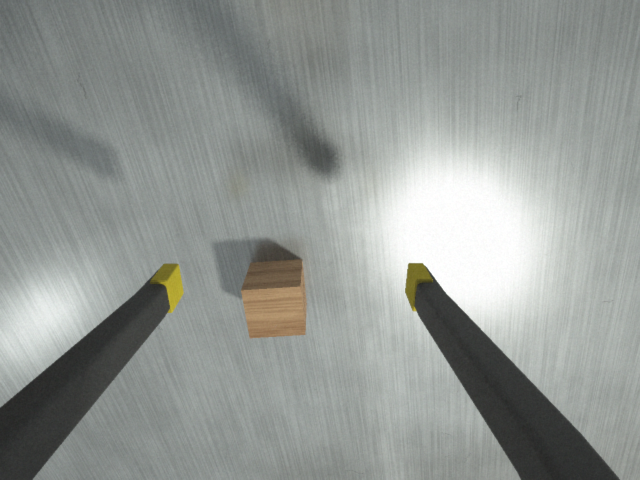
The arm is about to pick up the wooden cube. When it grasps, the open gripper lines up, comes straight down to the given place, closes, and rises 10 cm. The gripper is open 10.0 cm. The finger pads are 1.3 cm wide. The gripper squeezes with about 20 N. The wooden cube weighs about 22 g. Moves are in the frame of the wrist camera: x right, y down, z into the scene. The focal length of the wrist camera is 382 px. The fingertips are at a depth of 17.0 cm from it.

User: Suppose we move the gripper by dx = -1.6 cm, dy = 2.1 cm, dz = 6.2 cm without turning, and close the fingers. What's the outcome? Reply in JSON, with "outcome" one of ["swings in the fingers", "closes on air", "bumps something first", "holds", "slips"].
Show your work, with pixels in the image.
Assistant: Open fingertips: (192, 302) and (357, 301)
Their height above the table: 1.9 cm
Way in: clear.
The fingers overlap it by 1.4 cm from their tips.
Width at the pads: 3.3 cm
Once gripped, the pads press on it head-on.
Weight: about 22 g
Center of mass: (276, 297), 0.2 cm horizontally from the middle of where it's gripped
The pads can hold that.
Answer: {"outcome": "holds"}
